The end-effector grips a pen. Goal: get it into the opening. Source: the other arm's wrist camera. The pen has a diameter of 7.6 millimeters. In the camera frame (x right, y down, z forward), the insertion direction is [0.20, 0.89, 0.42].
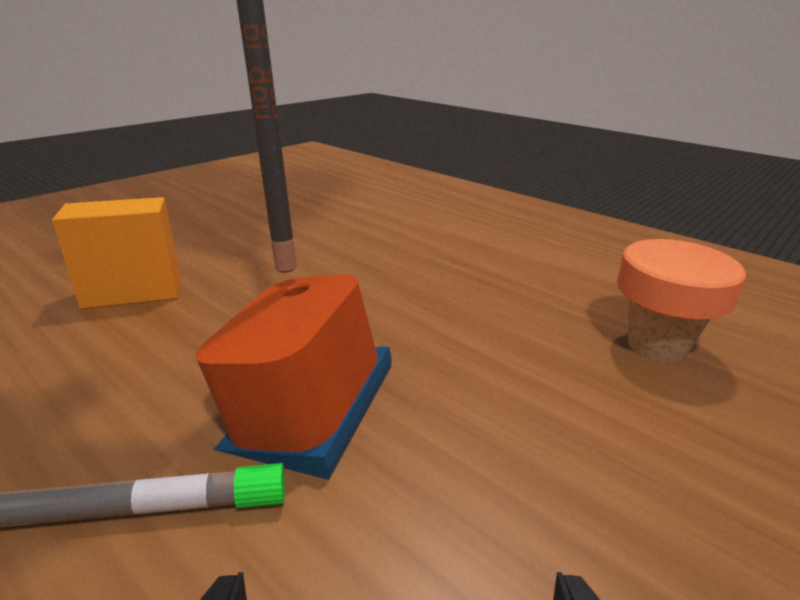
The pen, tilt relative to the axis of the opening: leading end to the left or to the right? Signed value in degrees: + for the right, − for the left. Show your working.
Leading end at [286, 269]
50 mm back along its center line: [266, 122]
If it were straight, that would be at [240, 126]
The difference has a component of 25.7 px to the right
At about 3.2 px/mm, that's 25.7 / 3.2 = 8.0 mm
Its rear end leans asin(8.0 / 50) = 9° that way, so its leading end points to the left
So: -9

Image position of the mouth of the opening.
[295, 289]

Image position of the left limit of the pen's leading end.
[278, 271]

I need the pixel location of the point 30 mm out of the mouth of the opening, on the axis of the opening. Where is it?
[270, 209]

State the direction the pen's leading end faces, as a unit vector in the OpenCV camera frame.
[0.04, 0.91, 0.41]

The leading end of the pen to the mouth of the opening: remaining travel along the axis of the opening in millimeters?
7.0 mm

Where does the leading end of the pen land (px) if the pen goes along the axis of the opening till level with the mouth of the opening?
[291, 287]

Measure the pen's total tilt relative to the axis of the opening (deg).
9 degrees
